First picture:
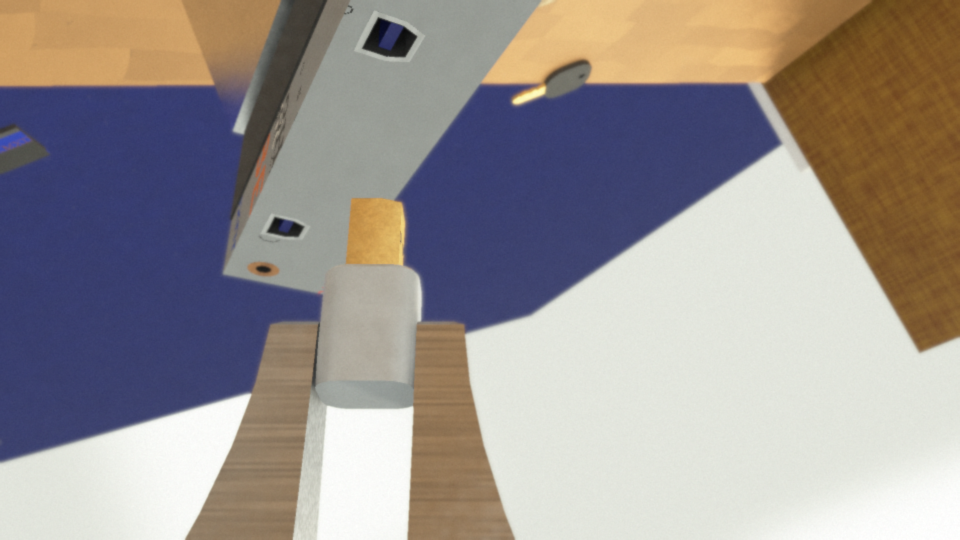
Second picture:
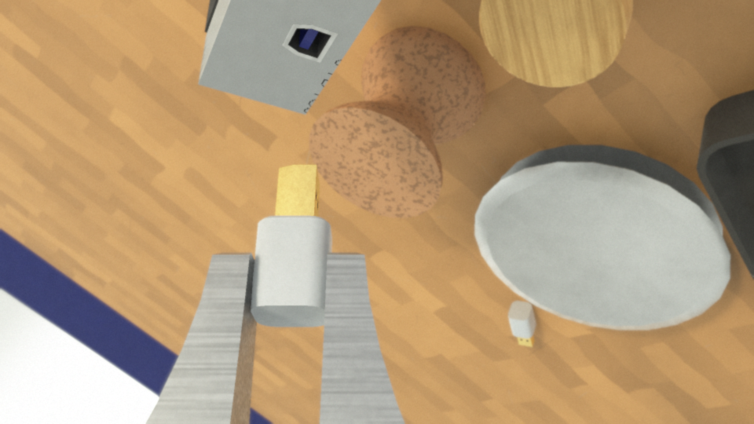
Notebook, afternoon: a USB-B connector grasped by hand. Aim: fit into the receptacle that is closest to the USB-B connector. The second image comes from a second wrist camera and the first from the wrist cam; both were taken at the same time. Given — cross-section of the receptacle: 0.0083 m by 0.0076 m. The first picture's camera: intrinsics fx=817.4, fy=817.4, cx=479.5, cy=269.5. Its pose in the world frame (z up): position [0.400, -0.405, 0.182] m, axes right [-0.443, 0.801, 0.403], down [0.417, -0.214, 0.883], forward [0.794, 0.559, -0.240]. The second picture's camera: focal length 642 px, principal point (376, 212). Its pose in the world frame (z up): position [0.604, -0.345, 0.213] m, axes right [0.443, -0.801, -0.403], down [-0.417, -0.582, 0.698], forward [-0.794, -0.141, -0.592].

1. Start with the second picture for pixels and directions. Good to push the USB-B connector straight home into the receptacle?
Not yet. Turn the USB-B connector 26° clockwise, as seen from its rear end. Then push it straight in.
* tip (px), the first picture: (379, 211)
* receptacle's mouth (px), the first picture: (390, 40)
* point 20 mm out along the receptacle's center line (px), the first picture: (384, 134)
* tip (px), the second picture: (299, 174)
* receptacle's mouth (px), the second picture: (308, 41)
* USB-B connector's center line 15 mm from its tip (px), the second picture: (295, 243)
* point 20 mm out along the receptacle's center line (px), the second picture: (303, 115)
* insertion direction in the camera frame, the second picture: [0.00, -0.89, 0.47]
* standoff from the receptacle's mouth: 34 mm
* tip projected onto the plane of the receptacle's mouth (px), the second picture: (308, 41)
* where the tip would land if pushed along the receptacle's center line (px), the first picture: (390, 40)
